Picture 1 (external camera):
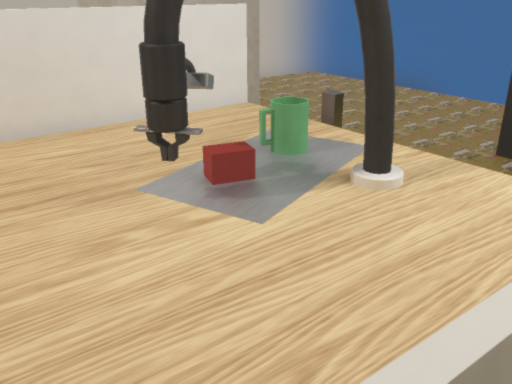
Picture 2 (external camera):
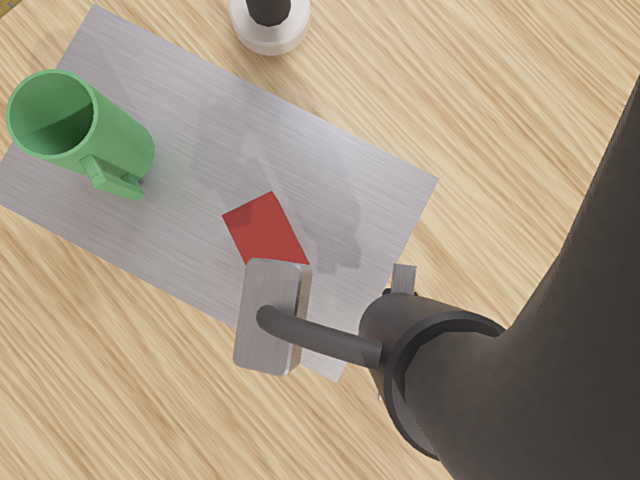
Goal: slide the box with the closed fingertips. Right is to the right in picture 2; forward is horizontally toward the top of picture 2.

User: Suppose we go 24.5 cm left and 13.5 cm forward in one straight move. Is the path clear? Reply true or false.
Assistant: false
